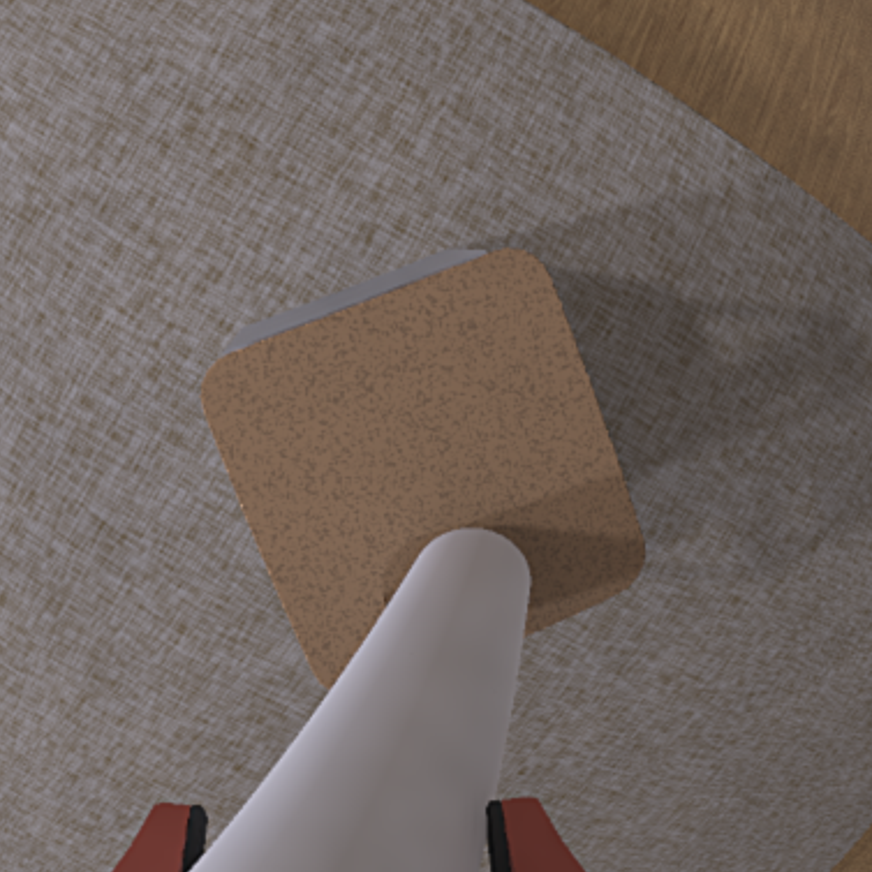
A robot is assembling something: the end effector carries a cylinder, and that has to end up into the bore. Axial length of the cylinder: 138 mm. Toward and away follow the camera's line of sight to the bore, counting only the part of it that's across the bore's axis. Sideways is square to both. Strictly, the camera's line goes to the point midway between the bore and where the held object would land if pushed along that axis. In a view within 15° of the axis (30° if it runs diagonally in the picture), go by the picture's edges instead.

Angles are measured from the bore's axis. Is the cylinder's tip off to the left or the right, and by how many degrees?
The right, 15°
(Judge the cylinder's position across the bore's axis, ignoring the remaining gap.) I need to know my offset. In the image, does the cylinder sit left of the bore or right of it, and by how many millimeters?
Right of it, 7.7 mm
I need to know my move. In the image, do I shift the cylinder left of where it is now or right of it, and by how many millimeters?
Left of it, 7.7 mm
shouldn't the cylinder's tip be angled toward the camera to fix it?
yes
